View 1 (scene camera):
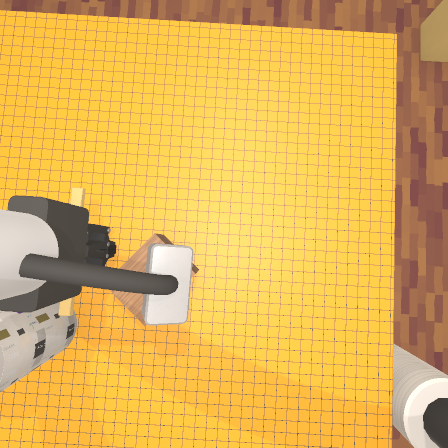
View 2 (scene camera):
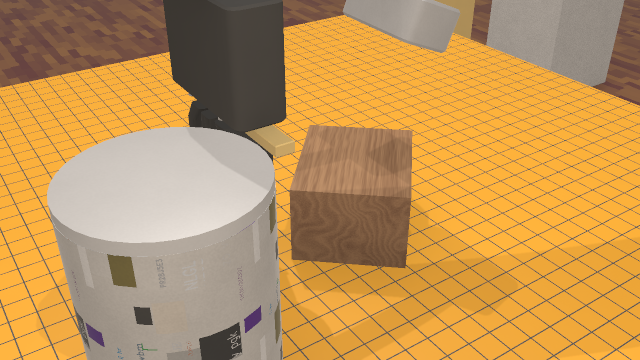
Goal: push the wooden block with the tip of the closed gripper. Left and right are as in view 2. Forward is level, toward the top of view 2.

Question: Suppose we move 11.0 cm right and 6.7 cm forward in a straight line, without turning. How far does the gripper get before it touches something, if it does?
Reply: About 1.2 cm
